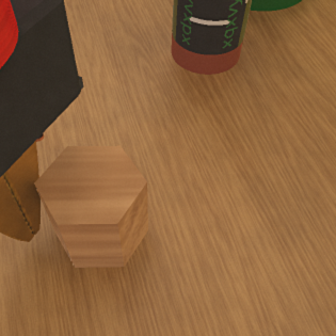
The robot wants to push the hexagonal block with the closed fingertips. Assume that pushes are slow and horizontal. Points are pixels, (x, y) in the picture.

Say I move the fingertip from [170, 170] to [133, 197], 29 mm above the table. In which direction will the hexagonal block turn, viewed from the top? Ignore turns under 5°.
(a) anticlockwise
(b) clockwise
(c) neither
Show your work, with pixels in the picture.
In the picture, it goes mostly left.
The center of mass is at [96, 208]. Projected to the push's height, it's at [94, 198].
The push's line passes below the center of mass.
Pushing left, below the center of mass, turns it clockwise.
Answer: b
